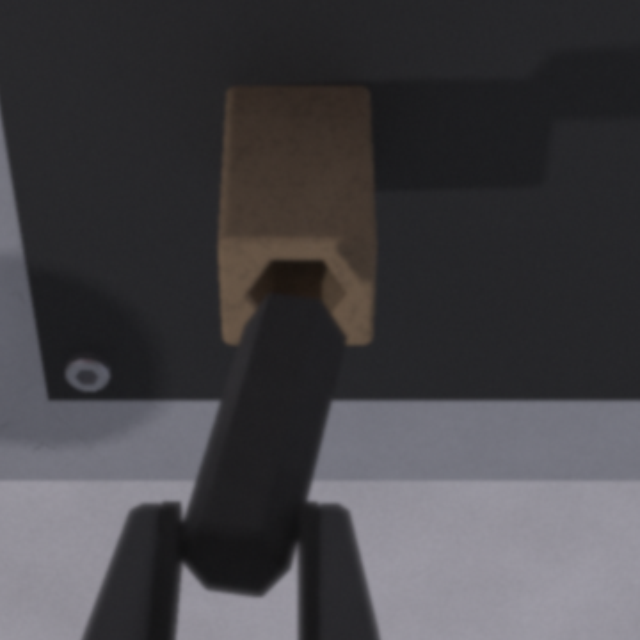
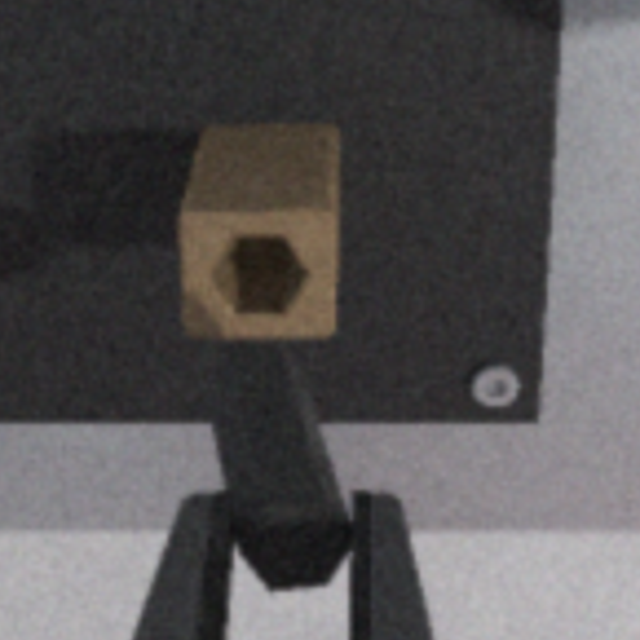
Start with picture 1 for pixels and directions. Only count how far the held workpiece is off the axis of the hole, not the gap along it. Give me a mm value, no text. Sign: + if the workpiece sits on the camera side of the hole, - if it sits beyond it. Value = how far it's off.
5.4
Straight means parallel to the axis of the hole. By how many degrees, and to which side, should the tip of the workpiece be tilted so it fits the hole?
10° to the left
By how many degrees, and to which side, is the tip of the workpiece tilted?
10° to the right
